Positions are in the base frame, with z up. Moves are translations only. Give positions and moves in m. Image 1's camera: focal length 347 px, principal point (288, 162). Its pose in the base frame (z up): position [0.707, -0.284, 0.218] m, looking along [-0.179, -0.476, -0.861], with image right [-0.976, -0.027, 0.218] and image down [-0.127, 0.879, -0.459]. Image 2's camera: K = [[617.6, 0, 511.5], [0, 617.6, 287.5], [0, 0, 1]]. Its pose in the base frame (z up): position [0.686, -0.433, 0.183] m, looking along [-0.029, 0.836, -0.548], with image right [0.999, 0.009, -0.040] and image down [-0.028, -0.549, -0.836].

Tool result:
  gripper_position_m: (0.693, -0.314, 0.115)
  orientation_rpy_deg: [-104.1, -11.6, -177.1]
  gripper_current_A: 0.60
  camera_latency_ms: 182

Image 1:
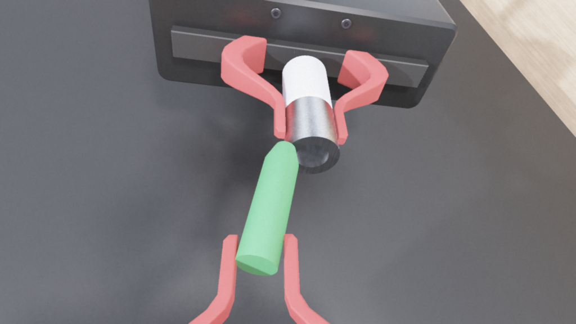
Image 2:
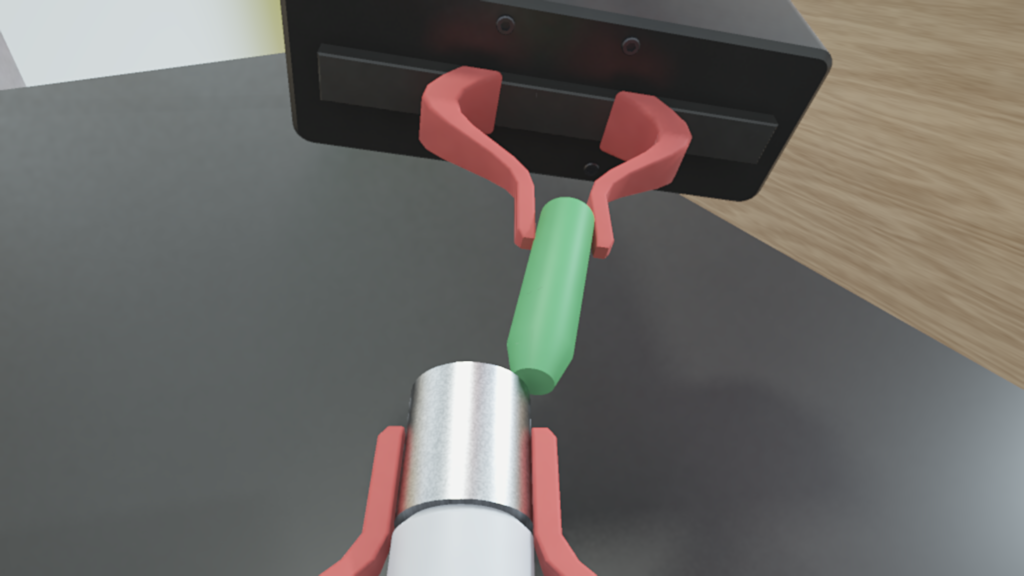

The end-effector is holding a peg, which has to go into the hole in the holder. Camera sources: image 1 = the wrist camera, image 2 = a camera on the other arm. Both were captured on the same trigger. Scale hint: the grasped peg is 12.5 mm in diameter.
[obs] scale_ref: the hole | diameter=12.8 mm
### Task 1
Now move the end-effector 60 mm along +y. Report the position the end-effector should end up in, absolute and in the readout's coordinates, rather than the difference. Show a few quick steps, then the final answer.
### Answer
Now at (0.693, -0.314, 0.115)
Move by (0.000, 0.060, 0.000)
x: 0.693 + 0.000 = 0.693
y: -0.314 + 0.060 = -0.254
z: 0.115 + 0.000 = 0.115
Final answer: (0.693, -0.254, 0.115)
